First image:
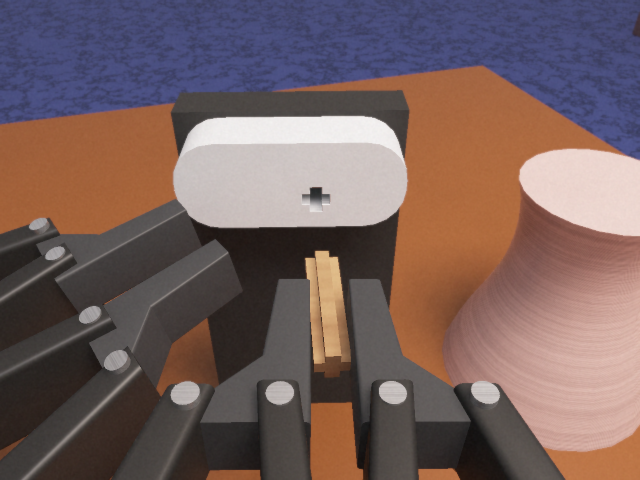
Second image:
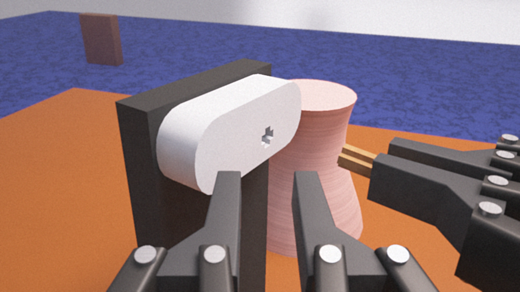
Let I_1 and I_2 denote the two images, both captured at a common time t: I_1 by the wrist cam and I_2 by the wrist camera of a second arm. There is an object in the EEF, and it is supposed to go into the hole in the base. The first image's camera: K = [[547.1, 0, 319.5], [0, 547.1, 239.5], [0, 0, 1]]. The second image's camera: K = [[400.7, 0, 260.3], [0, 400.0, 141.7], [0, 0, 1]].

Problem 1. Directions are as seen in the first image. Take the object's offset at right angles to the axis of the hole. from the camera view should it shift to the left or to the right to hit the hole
to the left

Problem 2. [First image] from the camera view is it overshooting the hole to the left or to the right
to the right

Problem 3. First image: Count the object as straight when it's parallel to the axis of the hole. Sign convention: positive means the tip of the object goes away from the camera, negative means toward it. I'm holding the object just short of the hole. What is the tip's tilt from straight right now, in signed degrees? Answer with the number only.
-7

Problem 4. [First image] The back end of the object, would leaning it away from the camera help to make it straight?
No

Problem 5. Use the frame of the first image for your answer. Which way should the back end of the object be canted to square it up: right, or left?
It should be canted left.

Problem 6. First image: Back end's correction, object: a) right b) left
b

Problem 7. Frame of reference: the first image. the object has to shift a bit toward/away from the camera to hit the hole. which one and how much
away, 1.0 mm

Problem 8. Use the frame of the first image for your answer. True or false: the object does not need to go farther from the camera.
False
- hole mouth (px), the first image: (315, 199)
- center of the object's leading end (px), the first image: (321, 262)
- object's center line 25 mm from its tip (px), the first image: (331, 350)
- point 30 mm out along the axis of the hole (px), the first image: (317, 268)
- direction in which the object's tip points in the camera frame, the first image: [-0.08, -0.69, 0.72]
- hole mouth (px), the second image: (267, 136)
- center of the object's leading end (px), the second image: (341, 154)
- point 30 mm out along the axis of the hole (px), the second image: (343, 159)
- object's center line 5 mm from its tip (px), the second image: (355, 160)
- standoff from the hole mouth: 28.9 mm
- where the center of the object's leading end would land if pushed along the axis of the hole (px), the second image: (269, 133)
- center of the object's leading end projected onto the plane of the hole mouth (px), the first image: (319, 196)

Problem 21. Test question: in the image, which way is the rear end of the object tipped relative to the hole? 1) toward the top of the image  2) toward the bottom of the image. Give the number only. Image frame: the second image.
2

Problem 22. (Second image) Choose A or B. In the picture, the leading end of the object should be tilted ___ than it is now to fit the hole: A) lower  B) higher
A
